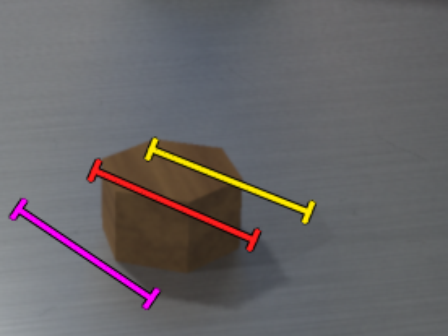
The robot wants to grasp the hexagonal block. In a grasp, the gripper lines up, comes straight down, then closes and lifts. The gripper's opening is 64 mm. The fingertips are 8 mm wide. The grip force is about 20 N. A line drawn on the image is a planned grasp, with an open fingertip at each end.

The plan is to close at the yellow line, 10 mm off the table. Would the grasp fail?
Yes
